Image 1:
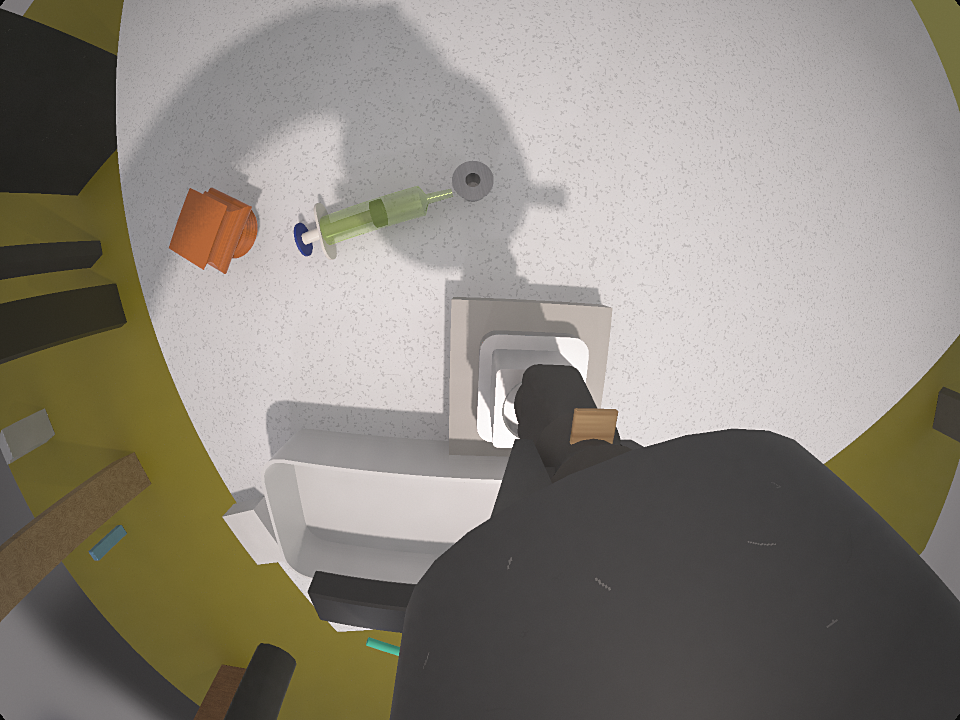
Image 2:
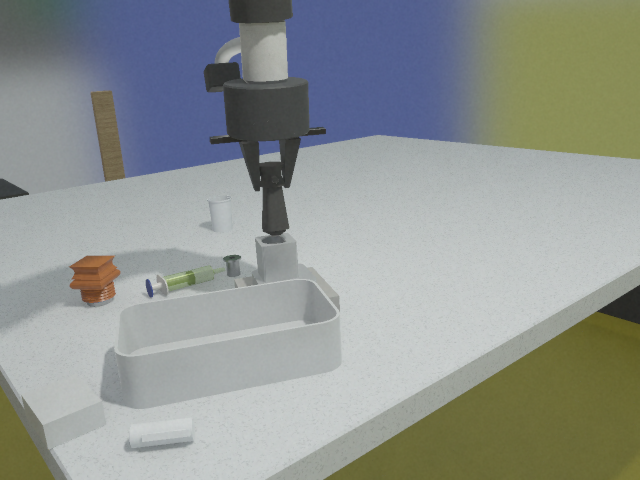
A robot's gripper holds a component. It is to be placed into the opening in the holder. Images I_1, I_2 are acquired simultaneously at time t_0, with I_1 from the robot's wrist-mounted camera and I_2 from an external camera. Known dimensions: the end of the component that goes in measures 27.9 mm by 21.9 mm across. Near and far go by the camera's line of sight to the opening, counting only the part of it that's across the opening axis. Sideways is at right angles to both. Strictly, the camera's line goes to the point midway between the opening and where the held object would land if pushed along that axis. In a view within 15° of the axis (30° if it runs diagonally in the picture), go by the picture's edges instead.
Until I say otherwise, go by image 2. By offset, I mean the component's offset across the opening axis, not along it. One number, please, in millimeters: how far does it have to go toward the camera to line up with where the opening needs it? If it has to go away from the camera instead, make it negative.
+6.9 mm

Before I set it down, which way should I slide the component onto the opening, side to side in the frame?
Left

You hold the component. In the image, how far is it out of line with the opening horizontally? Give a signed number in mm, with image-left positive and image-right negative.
-1.4 mm

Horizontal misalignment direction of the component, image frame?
right
